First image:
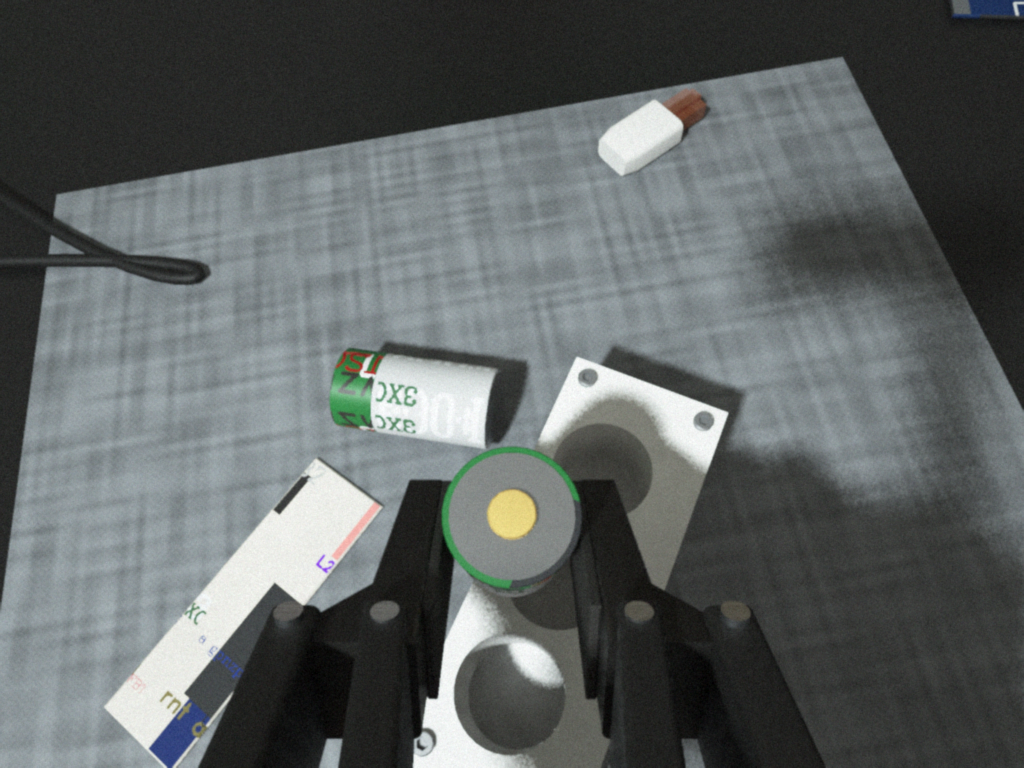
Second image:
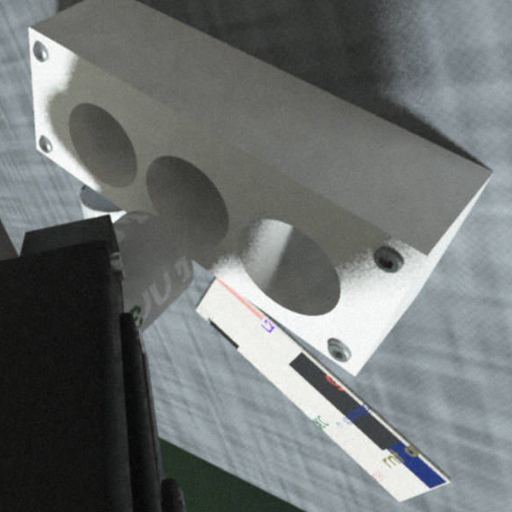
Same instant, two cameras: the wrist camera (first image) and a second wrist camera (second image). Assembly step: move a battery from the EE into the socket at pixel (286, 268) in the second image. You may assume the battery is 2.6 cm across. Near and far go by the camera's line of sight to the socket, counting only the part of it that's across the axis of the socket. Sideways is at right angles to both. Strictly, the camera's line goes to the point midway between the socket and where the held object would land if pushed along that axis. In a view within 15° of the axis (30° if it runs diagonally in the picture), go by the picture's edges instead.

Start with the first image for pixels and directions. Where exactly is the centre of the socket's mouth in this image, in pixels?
x=509, y=692
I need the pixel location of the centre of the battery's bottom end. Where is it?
x=511, y=543
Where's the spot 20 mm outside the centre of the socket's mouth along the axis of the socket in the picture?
x=502, y=689
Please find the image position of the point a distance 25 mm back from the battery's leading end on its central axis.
x=511, y=531
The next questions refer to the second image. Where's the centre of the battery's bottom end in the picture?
x=153, y=252
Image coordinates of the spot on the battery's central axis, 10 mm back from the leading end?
x=130, y=272
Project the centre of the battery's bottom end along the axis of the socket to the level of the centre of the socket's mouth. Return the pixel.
x=177, y=232
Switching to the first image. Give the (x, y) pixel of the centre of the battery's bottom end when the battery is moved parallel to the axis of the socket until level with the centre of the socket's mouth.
x=514, y=551
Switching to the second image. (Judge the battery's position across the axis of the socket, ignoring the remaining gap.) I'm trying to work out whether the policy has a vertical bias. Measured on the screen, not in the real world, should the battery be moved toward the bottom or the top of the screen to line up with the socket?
Bottom
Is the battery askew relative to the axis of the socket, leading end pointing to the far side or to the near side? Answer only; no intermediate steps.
far side
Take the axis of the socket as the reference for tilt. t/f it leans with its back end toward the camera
true
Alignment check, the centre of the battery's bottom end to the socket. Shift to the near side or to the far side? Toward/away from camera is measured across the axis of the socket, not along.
near side
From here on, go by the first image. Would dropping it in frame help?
Yes
